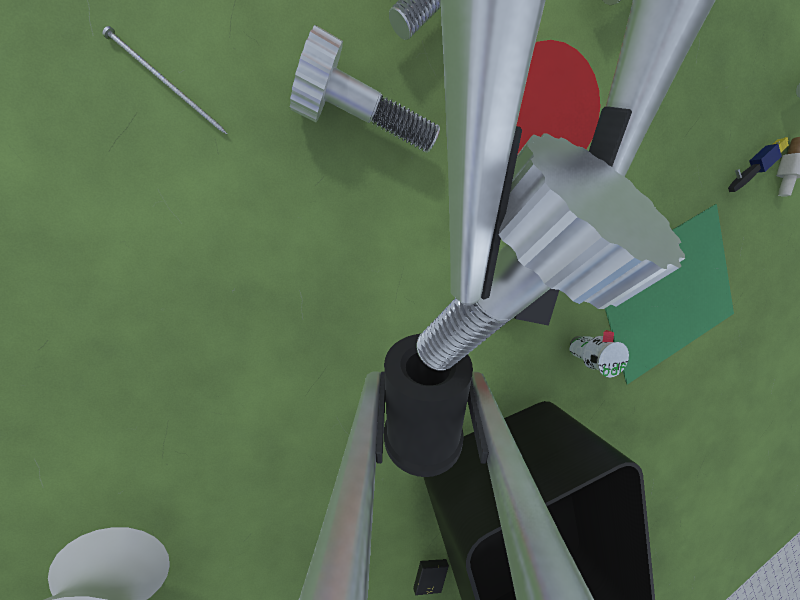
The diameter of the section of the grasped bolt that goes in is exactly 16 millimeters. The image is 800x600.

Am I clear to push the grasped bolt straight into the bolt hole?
No. Swing the grasped bolt's back end 25 degrees left and 13 degrees to the far side, pivoting on its tip. Move the grasped bolt 2 mm left. Then guide it straight in.
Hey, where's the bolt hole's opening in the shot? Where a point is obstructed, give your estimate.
[428, 363]
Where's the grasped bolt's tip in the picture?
[435, 350]
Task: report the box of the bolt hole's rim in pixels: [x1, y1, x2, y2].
[405, 347, 450, 381]
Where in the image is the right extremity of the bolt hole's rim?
[450, 366]
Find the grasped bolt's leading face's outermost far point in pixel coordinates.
[438, 334]
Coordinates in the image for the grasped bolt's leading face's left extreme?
[417, 344]
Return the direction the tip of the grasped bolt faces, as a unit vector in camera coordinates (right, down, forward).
[-0.40, 0.56, 0.73]
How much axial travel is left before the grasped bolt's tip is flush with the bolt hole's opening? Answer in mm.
7 mm
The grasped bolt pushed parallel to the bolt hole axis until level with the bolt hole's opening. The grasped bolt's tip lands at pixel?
[434, 364]
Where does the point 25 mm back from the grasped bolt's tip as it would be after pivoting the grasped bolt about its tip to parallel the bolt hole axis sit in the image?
[440, 295]
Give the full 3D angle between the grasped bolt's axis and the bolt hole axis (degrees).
28
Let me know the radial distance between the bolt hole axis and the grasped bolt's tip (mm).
2
